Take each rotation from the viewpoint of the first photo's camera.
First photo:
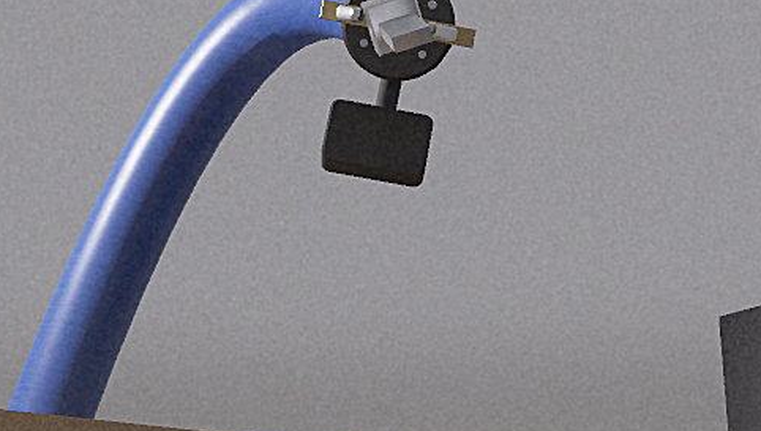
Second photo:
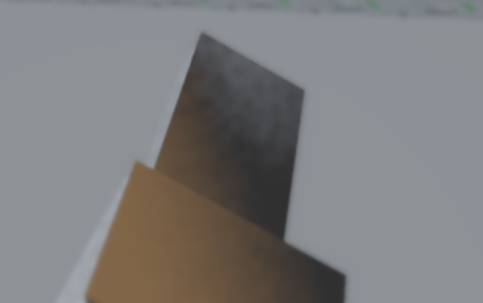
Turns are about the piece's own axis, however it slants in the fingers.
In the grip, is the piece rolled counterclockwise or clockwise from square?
Counterclockwise
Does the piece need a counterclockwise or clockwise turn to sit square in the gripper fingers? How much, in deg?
Clockwise, 28 degrees
